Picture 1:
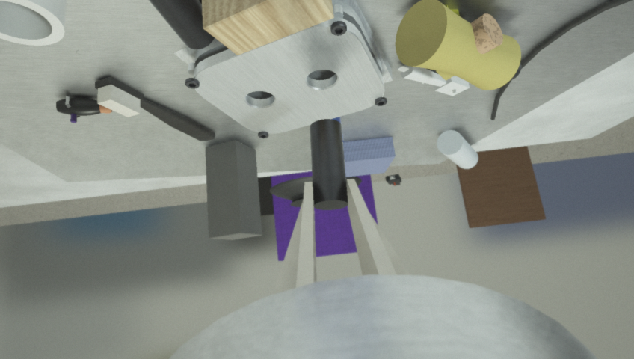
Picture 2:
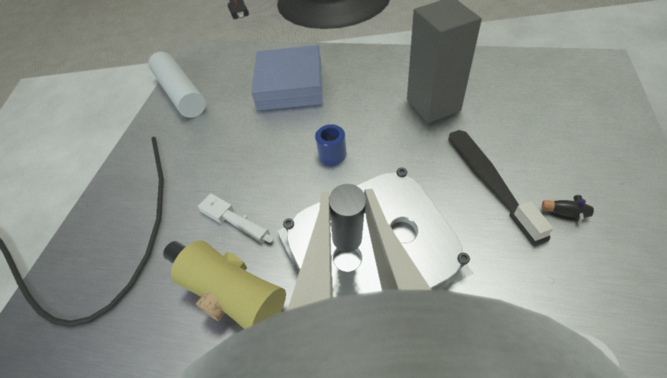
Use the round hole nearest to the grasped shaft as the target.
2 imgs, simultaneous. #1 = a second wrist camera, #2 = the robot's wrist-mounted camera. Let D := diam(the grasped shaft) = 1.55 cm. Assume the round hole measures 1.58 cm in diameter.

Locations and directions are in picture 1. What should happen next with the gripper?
It's lined up and straight, so slide it straight in.
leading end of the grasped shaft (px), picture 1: x=325, y=126
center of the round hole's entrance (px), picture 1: x=321, y=80
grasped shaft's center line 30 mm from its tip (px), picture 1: x=329, y=185
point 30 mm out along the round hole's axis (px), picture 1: x=325, y=132
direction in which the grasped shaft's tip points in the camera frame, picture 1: [-0.05, -0.94, 0.35]
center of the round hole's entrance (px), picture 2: x=347, y=257
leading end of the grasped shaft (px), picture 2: x=347, y=237
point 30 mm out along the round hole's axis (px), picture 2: x=347, y=235
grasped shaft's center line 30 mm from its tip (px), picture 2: x=347, y=210
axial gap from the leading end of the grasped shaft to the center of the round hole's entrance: 27.0 mm
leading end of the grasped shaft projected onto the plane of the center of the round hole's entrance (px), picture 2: x=347, y=257
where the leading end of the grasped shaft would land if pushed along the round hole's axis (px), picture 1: x=322, y=80
